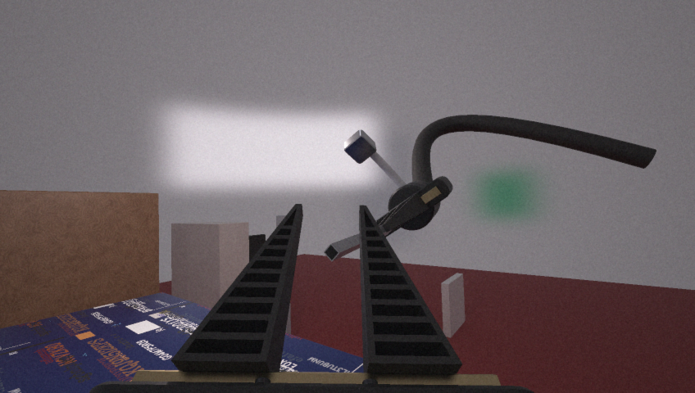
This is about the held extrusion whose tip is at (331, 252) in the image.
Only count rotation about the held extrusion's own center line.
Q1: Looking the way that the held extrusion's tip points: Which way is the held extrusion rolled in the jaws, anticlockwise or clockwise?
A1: Clockwise
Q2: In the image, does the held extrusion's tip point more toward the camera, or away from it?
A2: Toward
